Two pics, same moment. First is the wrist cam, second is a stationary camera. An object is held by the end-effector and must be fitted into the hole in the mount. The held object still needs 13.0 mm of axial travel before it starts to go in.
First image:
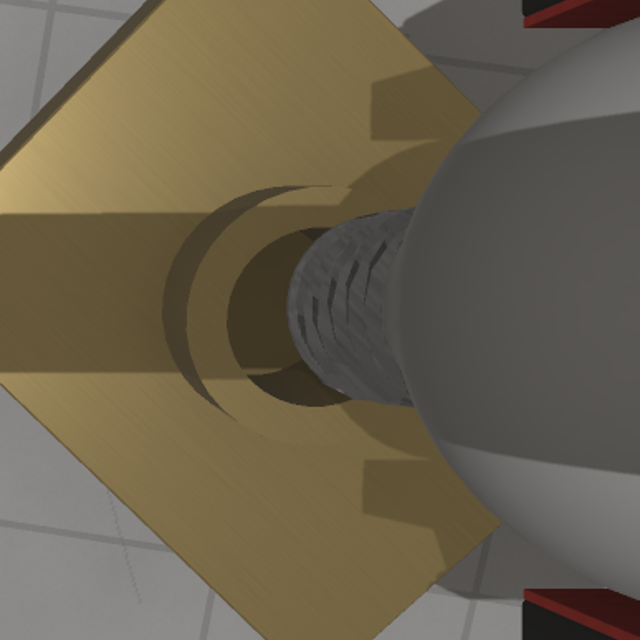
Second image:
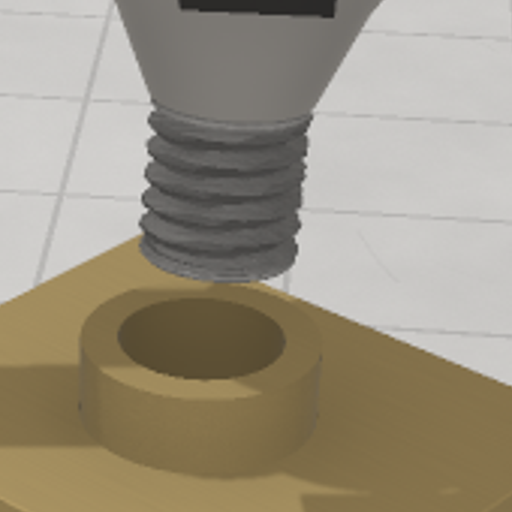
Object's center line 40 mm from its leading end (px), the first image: [596, 308]
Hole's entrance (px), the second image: [201, 338]
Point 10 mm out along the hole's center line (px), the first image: [349, 327]
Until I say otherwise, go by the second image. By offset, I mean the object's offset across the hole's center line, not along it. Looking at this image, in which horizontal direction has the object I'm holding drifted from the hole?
To the right.
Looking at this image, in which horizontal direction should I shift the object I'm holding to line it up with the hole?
To the left.
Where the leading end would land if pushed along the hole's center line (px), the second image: [212, 328]
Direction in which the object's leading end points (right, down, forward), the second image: [-0.06, 0.86, 0.50]
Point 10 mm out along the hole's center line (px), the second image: [204, 282]
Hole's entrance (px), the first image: [319, 317]
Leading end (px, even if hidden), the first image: [375, 307]
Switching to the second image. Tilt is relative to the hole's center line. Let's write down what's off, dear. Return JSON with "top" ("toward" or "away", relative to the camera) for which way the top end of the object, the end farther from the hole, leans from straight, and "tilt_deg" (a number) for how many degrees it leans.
{"top": "away", "tilt_deg": 7.0}
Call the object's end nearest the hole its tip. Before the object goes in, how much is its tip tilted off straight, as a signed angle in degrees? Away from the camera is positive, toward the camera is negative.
-7.0°
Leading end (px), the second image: [216, 256]
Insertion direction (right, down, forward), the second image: [-0.01, 0.80, 0.60]
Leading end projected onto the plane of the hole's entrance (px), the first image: [334, 296]
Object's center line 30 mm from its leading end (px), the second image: [234, 70]
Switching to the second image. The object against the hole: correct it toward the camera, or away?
toward the camera
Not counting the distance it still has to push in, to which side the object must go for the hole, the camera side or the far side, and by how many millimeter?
To the camera side, 3 mm.
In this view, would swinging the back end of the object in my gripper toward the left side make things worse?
No
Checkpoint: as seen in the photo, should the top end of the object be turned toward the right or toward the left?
left
